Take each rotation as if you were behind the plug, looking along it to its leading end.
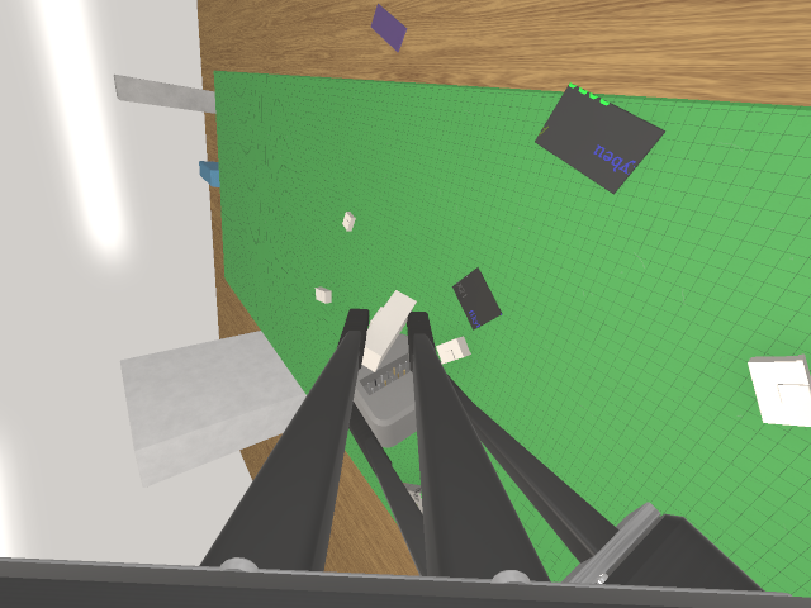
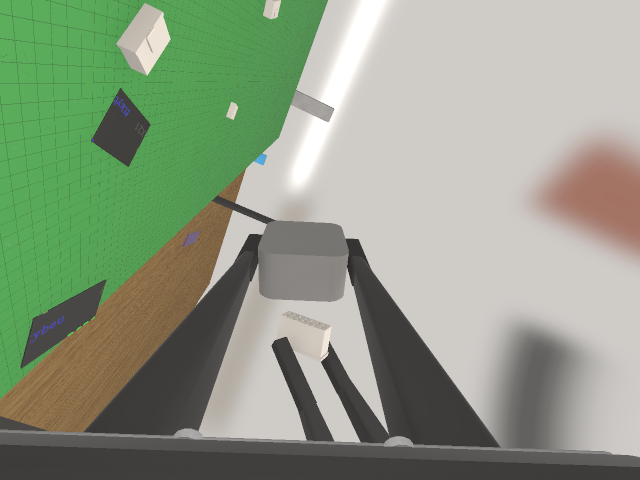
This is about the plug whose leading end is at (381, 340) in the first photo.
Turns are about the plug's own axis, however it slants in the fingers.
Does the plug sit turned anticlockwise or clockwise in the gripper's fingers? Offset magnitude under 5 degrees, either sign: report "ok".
clockwise
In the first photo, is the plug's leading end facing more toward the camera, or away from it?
away
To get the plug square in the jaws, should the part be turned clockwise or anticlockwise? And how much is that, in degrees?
anticlockwise, 27 degrees
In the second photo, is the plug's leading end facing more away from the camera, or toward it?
toward
